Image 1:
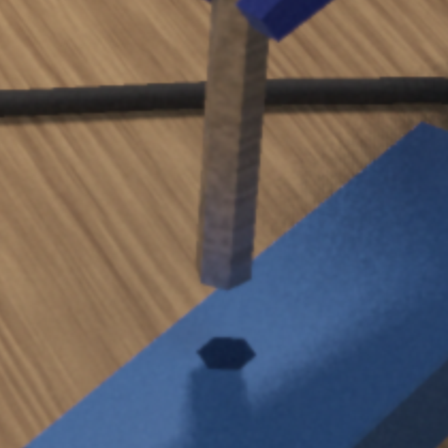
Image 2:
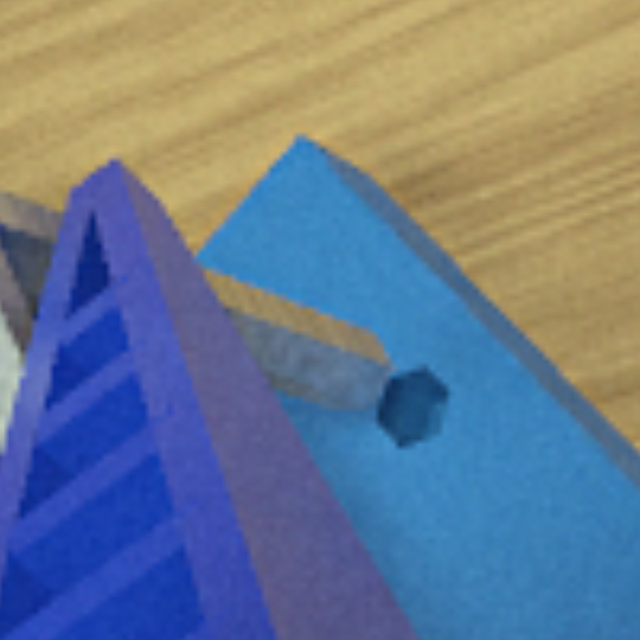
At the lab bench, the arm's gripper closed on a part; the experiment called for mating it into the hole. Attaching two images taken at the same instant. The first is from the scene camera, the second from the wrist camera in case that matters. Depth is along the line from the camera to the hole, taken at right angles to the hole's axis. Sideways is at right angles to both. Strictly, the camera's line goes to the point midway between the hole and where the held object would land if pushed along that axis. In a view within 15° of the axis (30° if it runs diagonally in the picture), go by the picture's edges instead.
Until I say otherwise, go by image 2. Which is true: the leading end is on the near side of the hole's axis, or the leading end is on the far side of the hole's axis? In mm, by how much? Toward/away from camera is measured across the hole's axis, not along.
1 mm to the near side
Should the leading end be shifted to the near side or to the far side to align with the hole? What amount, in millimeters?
1 mm to the far side
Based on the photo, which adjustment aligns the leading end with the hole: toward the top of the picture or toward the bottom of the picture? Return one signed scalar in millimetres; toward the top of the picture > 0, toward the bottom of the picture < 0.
-1
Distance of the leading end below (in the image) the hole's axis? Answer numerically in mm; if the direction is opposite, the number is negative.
-1
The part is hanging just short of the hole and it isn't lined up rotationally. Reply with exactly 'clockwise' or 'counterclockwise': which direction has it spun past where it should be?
clockwise
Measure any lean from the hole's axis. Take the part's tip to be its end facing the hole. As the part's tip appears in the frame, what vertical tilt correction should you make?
Tip tilted down
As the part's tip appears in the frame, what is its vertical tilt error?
Tip tilted up
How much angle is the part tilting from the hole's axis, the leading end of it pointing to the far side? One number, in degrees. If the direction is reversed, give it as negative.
1
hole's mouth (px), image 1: (226, 353)
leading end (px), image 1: (222, 275)
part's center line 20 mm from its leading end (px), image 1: (232, 130)
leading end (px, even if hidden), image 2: (358, 372)
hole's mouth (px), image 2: (412, 407)
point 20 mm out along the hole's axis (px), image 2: (285, 345)
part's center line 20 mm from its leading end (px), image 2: (218, 322)
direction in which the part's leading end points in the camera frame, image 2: [0.58, 0.21, 0.79]
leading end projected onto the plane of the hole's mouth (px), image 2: (423, 404)
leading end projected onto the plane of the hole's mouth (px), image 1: (223, 348)
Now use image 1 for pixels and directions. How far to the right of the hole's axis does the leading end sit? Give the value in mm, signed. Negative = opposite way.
0
